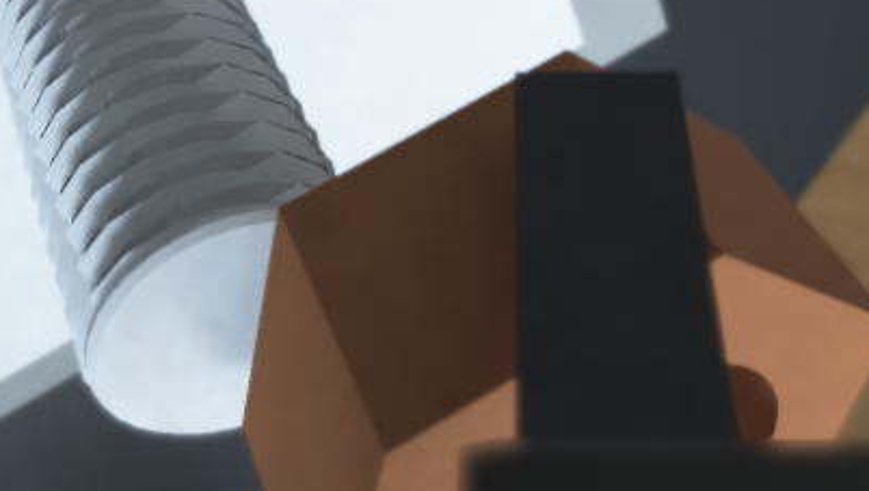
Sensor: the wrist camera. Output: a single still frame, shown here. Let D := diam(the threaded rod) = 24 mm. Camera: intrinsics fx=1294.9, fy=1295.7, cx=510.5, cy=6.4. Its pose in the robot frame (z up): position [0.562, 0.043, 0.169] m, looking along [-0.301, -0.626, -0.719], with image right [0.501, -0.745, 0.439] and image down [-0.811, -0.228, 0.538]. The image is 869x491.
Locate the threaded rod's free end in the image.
[243, 331]
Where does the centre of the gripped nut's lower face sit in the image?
[496, 274]
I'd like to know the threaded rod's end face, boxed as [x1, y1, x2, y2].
[97, 221, 377, 433]
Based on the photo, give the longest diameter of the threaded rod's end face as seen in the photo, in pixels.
298
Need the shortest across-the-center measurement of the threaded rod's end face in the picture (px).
186
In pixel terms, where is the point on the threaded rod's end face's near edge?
[189, 247]
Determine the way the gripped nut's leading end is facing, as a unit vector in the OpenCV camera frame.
[-0.42, -0.57, 0.70]
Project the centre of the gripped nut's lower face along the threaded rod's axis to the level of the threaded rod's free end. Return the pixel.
[473, 238]
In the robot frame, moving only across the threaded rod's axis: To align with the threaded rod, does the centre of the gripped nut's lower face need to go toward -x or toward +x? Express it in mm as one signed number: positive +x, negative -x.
-11.7
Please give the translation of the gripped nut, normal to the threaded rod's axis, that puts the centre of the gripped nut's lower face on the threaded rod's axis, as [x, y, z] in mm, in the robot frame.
[-11.7, 15.3, 0.0]
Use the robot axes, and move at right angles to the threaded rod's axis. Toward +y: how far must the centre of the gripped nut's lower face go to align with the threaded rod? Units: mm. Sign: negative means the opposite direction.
15.3
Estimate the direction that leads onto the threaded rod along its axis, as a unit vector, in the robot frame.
[0.00, 0.00, -1.00]
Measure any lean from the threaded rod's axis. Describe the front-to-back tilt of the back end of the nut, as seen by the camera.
Leaning away from the camera
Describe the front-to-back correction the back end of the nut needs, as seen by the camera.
Leaning toward the camera
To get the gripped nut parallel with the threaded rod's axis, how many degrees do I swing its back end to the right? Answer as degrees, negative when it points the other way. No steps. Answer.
1.4
